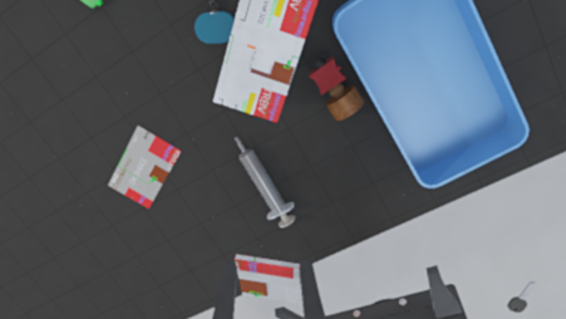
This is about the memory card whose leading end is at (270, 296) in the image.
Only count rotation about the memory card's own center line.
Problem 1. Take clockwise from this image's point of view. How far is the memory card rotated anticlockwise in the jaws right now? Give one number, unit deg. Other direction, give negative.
-12
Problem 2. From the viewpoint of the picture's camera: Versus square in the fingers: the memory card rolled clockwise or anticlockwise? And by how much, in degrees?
12 degrees clockwise
